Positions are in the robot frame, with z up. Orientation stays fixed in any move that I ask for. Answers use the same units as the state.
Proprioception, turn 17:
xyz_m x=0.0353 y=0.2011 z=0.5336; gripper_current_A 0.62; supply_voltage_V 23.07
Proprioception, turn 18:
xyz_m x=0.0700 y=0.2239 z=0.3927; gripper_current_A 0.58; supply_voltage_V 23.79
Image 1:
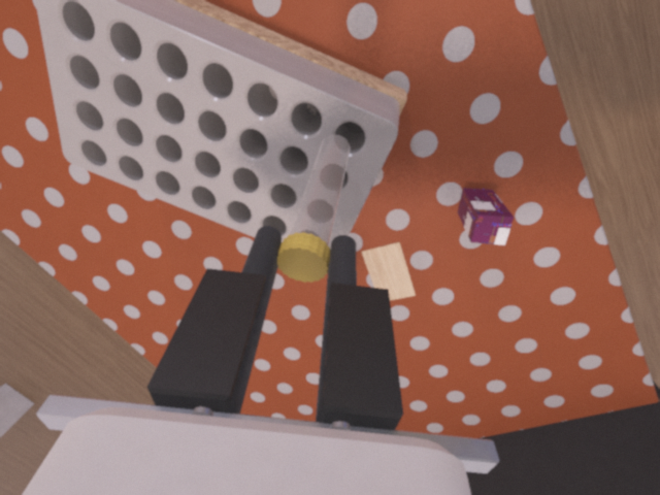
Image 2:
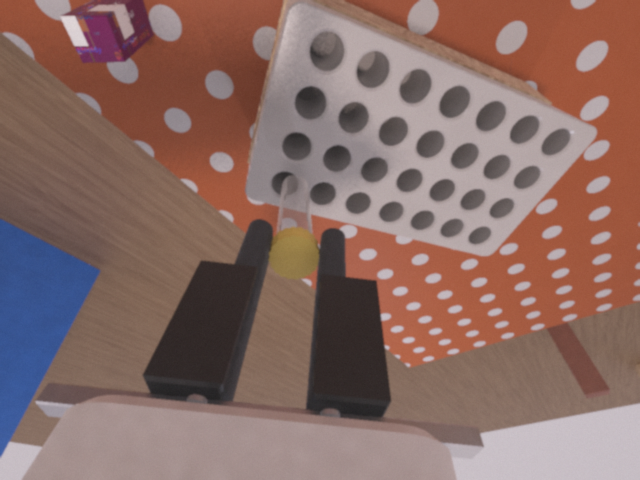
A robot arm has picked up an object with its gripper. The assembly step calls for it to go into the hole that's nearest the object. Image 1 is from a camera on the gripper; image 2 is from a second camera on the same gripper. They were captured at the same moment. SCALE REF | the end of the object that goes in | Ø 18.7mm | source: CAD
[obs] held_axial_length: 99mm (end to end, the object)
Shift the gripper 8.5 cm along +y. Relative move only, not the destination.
x=0.0000 y=0.0850 z=0.0000
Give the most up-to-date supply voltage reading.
23.79 V
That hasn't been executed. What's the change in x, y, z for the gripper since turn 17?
x=0.0347 y=0.0228 z=-0.1409
